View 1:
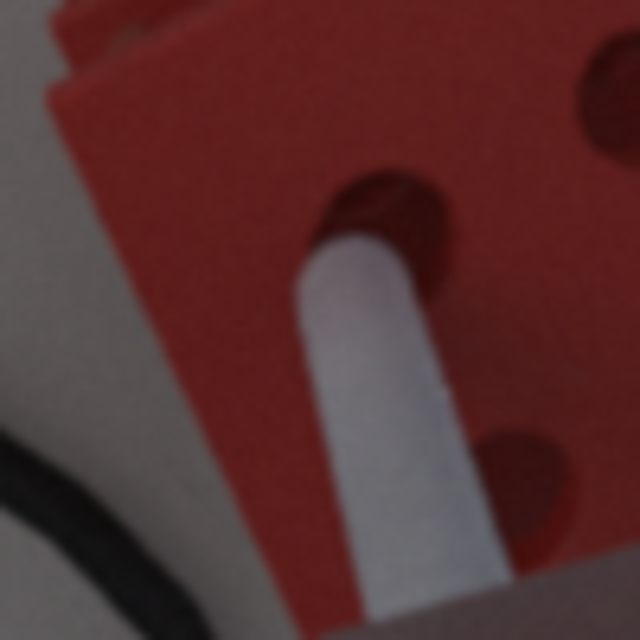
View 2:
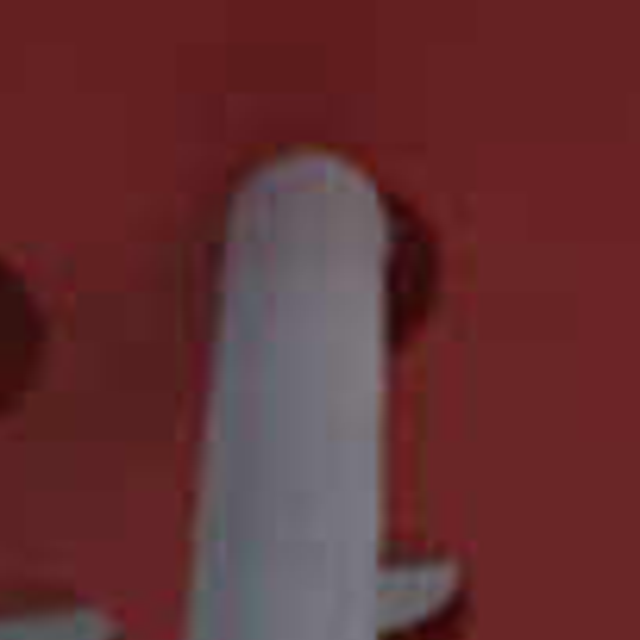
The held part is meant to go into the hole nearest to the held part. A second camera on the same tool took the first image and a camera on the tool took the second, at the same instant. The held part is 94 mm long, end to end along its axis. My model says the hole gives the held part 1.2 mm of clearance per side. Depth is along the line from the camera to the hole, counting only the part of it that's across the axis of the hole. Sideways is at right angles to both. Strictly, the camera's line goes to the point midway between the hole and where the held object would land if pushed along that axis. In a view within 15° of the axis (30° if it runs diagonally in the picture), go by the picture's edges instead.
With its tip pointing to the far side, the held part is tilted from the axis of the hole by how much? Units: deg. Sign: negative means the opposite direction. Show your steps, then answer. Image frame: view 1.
Tip at (350, 287)
30 mm back along its center line: (408, 490)
If it were straight, that would be at (408, 462)
The difference has a component of 25.6 px to the far side
At about 16.29 px/mm, that's 25.6 / 16.29 = 1.6 mm
Its rear end leans asin(1.6 / 30) = 3° that way, so its tip points to the near side
Answer: -3
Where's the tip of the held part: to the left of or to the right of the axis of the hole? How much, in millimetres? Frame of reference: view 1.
Left, 3.5 mm
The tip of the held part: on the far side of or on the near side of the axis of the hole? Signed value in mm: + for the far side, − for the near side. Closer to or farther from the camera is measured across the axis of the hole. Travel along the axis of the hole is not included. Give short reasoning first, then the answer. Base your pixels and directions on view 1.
View 1: tip at (350, 287), hole at (387, 245)
View 2: tip at (307, 222), hole at (340, 280)
Let g be the gap along the axis, d the offset away from view 1's camera, and s the offset to the right in view 1
s ≈ -3.5 mm
In view 1 it looks 1.6 mm out along the axis: 0.34 g + 0.94 d + 0.03 s = 1.6
In view 2 it looks -2.9 mm out along the axis: 0.49 g - 0.03 d + 0.87 s = -2.9
Solving: g = 0.4 mm, d = 1.7 mm
Answer: 1.7
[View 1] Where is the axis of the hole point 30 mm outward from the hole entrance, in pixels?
(451, 410)
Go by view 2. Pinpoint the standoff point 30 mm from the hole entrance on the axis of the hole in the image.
(360, 625)
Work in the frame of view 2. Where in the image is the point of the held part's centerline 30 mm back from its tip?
(286, 558)
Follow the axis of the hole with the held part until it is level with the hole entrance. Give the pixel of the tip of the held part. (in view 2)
(307, 218)
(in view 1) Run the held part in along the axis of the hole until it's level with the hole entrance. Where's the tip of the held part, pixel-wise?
(350, 286)
